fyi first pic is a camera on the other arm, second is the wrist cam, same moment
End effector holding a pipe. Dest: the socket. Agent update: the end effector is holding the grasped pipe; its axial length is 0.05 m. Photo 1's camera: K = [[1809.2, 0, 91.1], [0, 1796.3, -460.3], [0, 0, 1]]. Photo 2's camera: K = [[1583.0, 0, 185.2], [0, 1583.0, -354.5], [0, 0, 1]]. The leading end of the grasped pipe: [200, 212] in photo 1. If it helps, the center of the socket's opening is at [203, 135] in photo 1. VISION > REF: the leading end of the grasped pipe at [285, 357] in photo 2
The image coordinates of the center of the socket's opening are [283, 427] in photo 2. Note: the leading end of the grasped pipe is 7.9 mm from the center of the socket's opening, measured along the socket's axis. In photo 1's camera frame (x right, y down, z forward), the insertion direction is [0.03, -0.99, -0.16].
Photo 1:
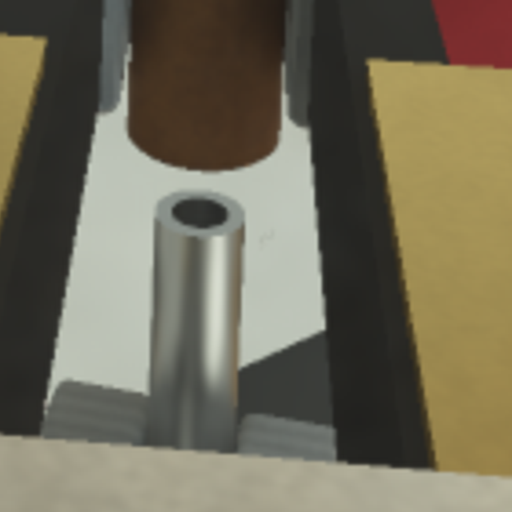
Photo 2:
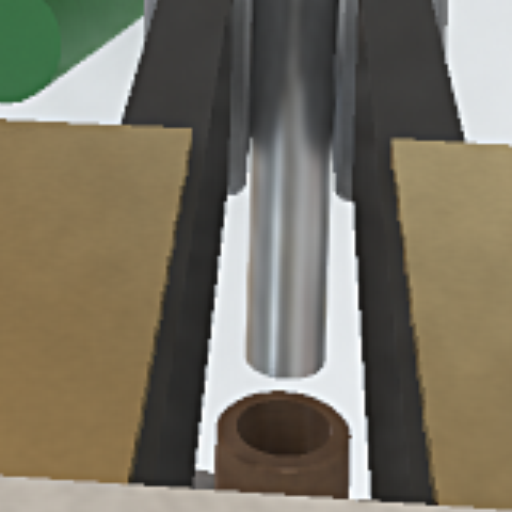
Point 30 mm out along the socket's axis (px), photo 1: [191, 422]
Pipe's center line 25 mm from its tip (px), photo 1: [190, 449]
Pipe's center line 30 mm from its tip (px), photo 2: [292, 84]
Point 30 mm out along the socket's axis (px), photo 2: [290, 158]
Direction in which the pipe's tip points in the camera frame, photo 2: [-0.02, 0.99, 0.10]
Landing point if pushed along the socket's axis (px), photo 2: [283, 427]
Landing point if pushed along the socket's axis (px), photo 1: [203, 135]
